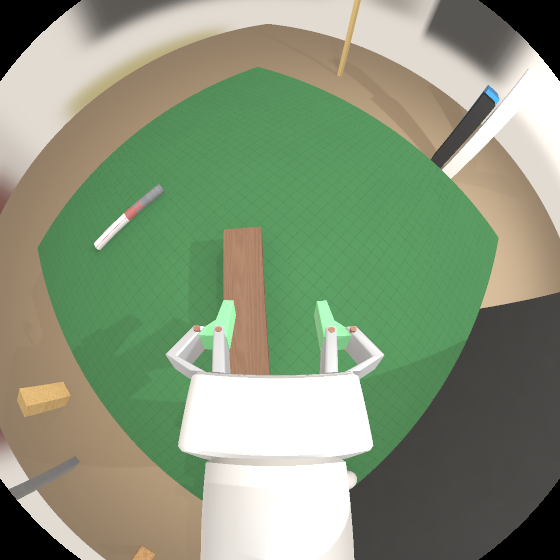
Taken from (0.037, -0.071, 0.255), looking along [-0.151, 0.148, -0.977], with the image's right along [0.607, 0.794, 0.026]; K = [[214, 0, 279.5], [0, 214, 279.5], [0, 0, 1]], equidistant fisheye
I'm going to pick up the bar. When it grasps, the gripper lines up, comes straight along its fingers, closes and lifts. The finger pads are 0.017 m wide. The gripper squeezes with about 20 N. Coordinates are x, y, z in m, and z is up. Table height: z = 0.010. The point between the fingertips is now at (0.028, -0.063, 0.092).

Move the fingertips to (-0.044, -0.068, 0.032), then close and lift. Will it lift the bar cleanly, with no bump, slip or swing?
No.

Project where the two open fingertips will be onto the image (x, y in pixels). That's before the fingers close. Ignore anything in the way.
(205, 263) and (260, 263)

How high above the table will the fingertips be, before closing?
0.022 m
